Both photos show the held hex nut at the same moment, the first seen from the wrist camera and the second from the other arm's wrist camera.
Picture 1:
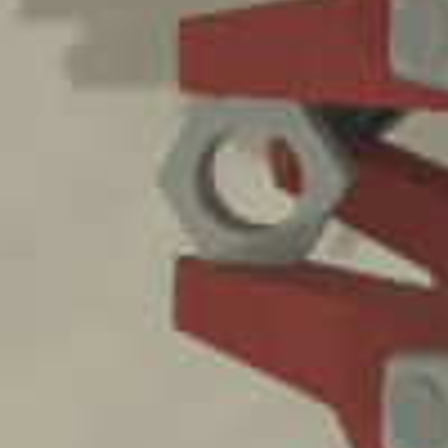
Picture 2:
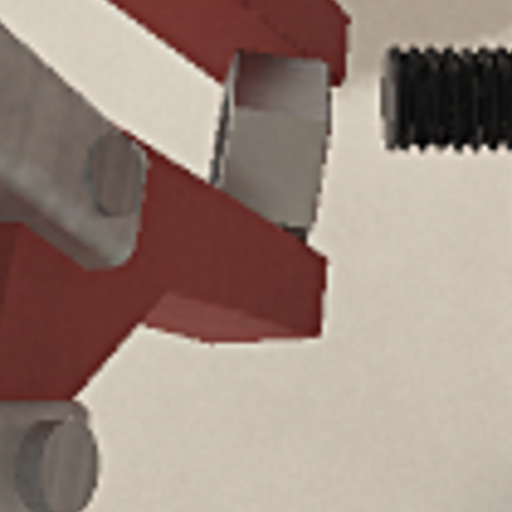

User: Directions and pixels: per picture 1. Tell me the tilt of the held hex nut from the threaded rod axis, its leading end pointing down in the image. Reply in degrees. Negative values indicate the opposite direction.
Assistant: 7.5
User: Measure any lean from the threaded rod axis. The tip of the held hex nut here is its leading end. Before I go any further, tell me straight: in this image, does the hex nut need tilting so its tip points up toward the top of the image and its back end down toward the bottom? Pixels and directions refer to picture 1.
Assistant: Yes
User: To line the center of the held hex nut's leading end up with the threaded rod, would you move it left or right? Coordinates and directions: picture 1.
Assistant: Right
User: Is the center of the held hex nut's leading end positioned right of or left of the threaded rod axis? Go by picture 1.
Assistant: Left
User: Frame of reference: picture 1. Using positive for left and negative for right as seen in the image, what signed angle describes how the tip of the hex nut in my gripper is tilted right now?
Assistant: 5.9°
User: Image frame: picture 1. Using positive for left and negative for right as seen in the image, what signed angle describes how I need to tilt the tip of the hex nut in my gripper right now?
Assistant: -5.9°
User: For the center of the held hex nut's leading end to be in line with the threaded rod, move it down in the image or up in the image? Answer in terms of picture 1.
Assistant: Up
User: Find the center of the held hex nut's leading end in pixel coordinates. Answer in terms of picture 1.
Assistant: [263, 172]
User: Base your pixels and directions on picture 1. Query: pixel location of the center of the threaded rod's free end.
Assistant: [314, 117]
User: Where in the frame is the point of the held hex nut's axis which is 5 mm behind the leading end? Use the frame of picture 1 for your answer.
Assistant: [252, 177]
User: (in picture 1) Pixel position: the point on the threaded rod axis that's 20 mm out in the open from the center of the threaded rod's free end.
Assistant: [243, 165]
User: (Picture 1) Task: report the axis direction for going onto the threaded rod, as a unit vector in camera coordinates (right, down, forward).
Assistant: [0.46, -0.13, 0.88]
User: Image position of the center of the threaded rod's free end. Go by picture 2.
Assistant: [387, 99]
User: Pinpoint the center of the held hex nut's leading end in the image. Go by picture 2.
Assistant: [312, 163]
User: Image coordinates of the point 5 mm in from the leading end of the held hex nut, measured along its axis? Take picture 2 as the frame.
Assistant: [244, 153]
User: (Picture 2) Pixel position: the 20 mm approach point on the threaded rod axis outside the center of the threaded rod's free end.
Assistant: [104, 100]
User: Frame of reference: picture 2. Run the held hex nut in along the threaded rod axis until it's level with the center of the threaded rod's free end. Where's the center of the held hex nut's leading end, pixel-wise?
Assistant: [385, 163]
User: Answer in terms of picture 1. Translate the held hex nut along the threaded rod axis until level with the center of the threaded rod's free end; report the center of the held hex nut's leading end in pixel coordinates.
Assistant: [281, 159]
